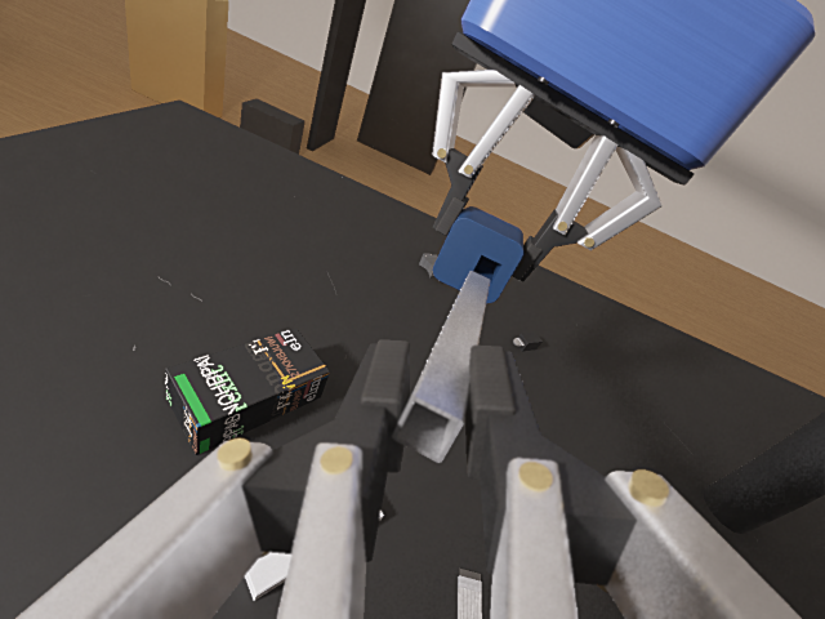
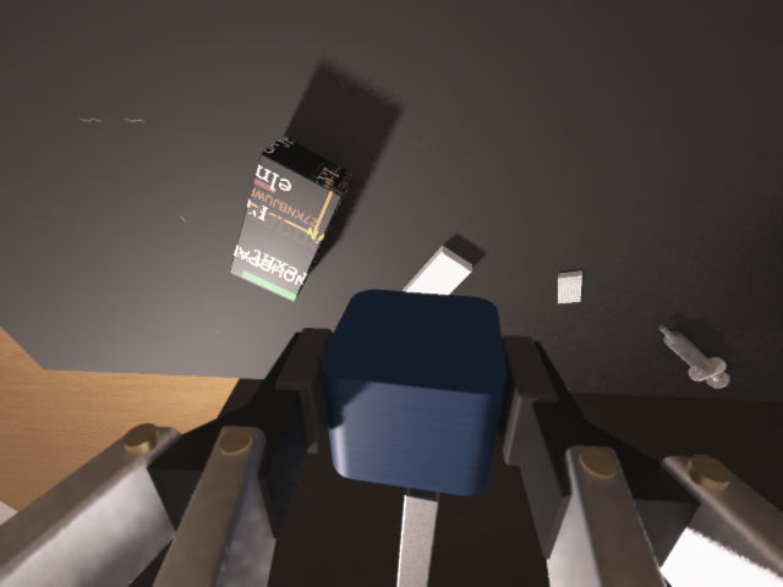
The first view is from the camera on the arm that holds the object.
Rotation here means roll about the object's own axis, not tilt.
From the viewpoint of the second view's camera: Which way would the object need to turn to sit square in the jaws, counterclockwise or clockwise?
clockwise

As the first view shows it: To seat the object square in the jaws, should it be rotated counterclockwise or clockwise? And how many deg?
22° counterclockwise

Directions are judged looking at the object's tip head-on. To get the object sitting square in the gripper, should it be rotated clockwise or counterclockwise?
clockwise

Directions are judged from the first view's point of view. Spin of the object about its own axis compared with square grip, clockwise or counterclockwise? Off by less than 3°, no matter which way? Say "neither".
clockwise
